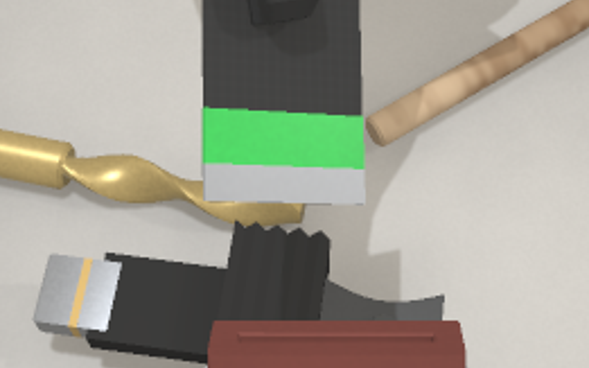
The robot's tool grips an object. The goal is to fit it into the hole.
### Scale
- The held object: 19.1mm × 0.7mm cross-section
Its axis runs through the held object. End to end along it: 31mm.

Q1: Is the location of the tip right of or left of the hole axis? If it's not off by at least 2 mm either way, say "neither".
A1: left

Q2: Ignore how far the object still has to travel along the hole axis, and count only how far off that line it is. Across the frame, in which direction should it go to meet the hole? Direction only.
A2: right

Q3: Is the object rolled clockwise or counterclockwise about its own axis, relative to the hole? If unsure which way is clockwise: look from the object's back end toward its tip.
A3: counterclockwise
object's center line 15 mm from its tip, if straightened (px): (284, 70)
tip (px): (286, 202)
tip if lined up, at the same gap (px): (336, 245)

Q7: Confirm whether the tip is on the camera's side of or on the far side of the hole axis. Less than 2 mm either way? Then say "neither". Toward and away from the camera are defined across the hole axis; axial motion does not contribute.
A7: far side

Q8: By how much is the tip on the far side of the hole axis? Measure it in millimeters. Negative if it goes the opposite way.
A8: +11.4

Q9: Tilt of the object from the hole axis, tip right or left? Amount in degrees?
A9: 0°
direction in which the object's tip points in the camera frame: [0.02, 0.99, -0.15]
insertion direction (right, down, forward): [0.01, 0.95, 0.31]
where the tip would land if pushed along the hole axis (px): (287, 288)
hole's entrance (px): (336, 337)

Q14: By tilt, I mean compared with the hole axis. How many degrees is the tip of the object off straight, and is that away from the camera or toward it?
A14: 27°, toward the camera
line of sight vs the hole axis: 62°
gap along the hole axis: 10.3 mm
